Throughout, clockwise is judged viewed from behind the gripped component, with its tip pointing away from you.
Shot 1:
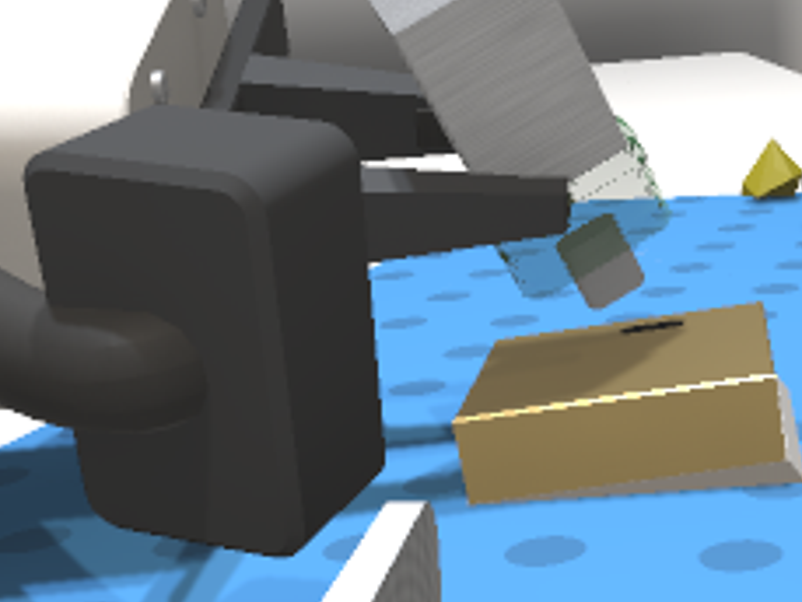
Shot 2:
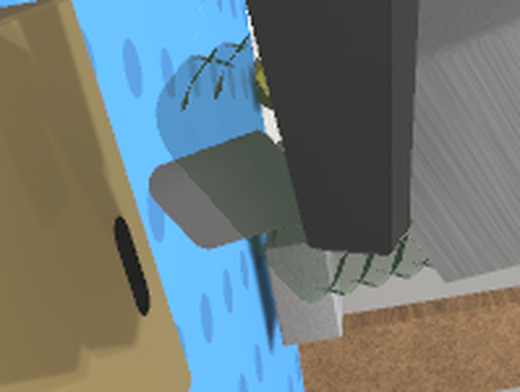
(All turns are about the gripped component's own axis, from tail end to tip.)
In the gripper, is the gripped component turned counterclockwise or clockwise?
Counterclockwise
